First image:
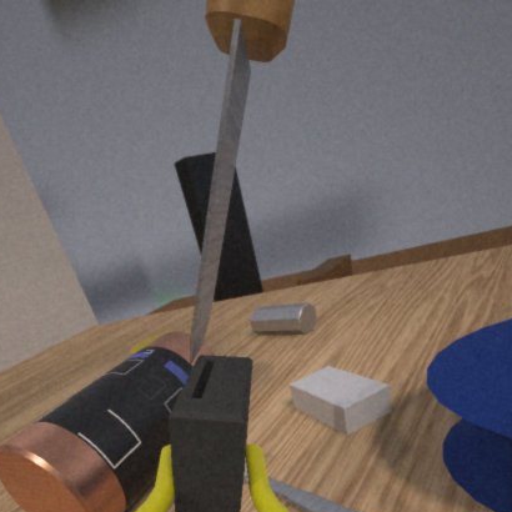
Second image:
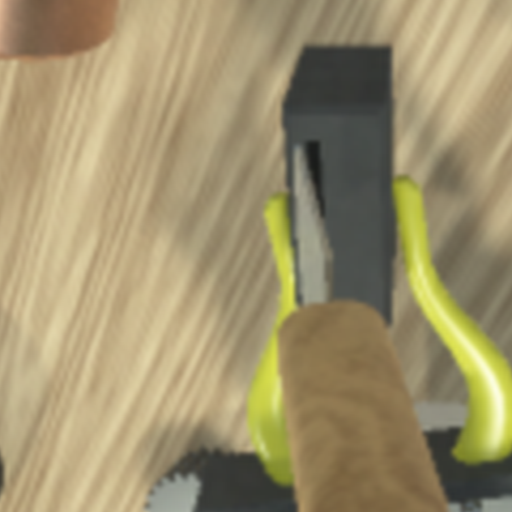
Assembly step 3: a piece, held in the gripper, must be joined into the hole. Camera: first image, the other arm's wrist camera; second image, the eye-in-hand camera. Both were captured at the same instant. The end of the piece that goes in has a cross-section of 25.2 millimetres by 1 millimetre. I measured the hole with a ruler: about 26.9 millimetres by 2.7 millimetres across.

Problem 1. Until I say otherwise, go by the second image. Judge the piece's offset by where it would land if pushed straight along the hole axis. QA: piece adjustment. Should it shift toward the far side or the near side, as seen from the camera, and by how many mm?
Far side, 3 mm
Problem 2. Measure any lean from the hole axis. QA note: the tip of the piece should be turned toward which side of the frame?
Right
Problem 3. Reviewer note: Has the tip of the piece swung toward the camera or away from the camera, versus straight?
The tip has swung 3° away from the camera.
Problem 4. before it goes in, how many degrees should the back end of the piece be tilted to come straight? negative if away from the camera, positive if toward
-3°
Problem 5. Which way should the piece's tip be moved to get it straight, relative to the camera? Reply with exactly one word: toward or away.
toward
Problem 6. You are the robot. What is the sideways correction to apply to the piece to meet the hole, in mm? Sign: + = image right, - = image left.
+4 mm
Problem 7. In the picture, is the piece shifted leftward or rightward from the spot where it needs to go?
It's shifted leftward.
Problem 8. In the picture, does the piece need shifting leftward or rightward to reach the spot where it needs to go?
It needs shifting rightward.
